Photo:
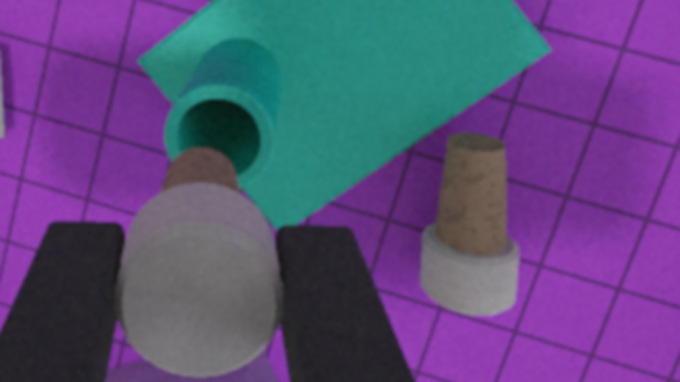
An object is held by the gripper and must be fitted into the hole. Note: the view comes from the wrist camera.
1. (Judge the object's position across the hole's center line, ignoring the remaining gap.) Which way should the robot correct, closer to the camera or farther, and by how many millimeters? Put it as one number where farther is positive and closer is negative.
-3.2 mm

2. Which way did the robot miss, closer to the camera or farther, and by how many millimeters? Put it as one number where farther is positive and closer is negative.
+3.2 mm

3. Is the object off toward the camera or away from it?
away

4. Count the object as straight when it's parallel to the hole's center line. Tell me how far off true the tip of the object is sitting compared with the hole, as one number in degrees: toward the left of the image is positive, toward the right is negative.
8°
